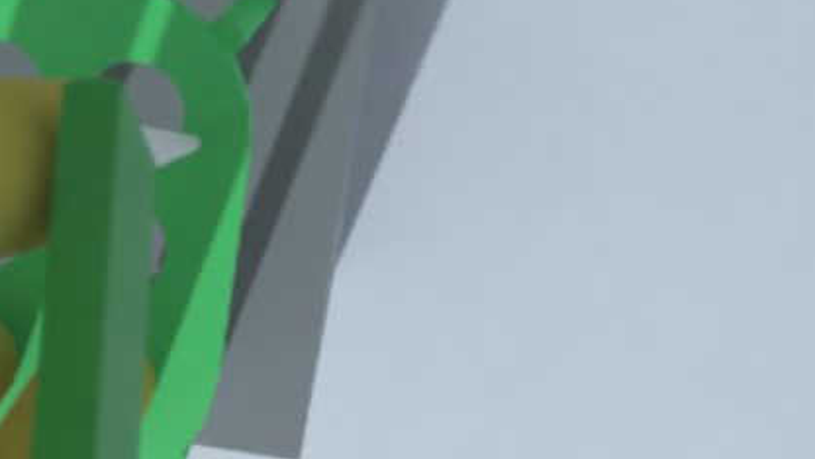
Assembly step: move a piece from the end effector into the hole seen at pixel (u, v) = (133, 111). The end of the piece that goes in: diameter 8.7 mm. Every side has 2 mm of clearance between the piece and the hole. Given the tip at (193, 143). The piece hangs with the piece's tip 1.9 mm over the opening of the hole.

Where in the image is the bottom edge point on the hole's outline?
(135, 161)
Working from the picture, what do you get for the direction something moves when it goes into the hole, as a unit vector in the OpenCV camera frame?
[0.02, -0.19, 0.98]
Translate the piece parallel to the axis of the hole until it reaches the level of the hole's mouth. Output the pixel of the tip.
(195, 139)
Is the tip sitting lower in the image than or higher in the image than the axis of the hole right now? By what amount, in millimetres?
Lower, 4 mm
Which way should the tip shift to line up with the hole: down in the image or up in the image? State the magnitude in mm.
Up, 4 mm
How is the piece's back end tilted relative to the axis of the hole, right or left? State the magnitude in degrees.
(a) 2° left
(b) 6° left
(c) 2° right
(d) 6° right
b
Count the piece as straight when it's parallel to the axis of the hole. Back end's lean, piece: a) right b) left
b
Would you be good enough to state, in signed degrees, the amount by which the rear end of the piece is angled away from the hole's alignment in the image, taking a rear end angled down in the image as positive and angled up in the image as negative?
-10°
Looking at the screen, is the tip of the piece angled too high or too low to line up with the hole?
Too low
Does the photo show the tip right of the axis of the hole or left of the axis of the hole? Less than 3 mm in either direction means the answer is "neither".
Right
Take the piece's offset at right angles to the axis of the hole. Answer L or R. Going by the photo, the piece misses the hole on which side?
R
